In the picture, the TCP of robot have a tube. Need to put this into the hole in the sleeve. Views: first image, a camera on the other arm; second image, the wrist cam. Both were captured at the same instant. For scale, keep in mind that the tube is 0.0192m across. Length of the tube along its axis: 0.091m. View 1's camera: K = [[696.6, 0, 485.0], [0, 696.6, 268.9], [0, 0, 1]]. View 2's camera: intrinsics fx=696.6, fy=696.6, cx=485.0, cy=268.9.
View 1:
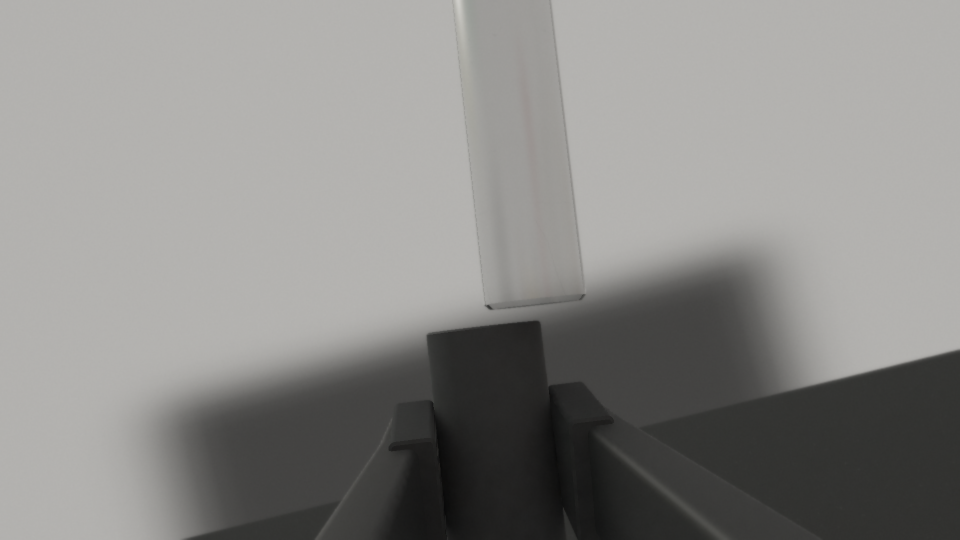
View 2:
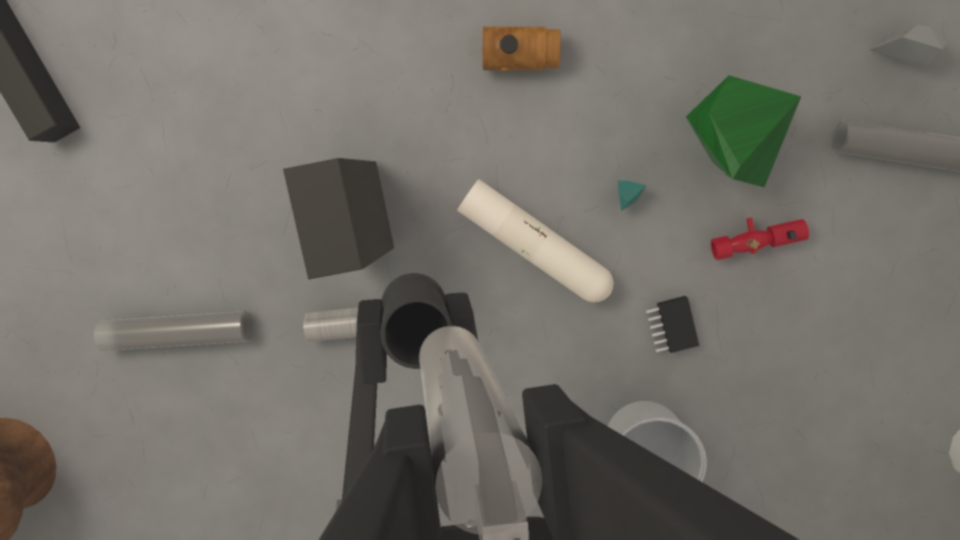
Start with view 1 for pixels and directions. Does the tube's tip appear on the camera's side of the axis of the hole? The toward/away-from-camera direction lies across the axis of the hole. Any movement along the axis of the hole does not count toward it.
Yes
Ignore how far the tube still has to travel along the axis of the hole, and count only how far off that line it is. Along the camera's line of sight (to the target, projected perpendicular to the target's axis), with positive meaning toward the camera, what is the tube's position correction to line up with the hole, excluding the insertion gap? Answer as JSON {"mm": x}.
{"mm": -6.3}
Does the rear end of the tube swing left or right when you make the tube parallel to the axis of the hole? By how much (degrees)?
0 degrees
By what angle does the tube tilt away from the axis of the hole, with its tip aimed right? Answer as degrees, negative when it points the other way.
0
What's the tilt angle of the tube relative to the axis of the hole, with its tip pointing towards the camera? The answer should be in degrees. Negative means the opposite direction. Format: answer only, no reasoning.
-1
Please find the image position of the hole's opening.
[483, 326]
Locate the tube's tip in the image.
[535, 305]
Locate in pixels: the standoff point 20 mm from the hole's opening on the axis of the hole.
[471, 226]
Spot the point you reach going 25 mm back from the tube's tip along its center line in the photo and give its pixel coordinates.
[520, 173]
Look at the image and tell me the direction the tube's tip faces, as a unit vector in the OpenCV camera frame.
[0.11, 0.99, -0.07]
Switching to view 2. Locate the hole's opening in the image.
[417, 333]
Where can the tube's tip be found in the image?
[450, 356]
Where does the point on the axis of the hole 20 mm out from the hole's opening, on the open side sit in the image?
[418, 347]
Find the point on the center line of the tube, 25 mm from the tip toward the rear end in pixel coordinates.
[457, 379]
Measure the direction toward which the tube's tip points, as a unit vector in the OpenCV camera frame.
[-0.12, -0.13, 0.98]
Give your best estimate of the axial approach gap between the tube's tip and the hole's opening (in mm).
2.8
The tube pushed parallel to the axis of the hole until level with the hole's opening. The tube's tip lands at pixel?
[449, 354]
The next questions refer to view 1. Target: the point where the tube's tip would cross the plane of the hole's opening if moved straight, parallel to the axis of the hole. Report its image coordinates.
[537, 320]
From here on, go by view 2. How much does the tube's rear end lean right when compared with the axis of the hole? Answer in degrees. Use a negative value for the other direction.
0
